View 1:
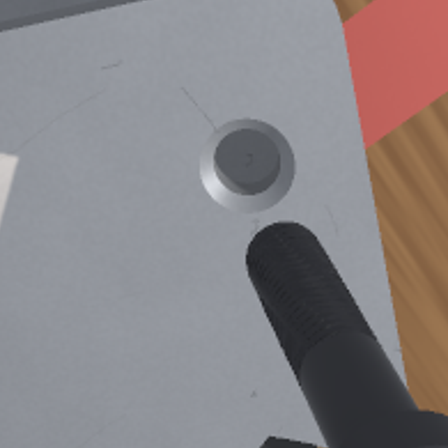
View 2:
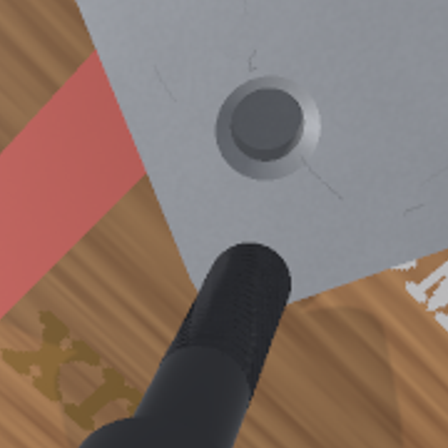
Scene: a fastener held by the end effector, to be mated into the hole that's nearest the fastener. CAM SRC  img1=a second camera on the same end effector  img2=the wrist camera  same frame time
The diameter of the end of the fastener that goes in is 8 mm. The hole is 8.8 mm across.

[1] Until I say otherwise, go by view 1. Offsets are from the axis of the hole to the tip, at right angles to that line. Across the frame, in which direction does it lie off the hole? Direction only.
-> right

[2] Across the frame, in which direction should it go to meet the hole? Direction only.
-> left

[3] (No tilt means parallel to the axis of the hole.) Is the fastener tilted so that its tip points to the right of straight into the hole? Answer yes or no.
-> no

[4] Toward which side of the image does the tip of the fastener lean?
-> Left

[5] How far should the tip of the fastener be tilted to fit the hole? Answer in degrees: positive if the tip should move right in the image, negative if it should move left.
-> +9°

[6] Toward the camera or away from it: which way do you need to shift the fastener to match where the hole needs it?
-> Away

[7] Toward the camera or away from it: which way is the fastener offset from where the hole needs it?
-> Toward

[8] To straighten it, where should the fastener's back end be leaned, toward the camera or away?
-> It should be leaned toward the camera.

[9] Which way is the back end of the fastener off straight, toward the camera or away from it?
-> Away from the camera, by 3°.

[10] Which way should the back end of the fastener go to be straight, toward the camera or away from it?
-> Toward the camera, by 3°.
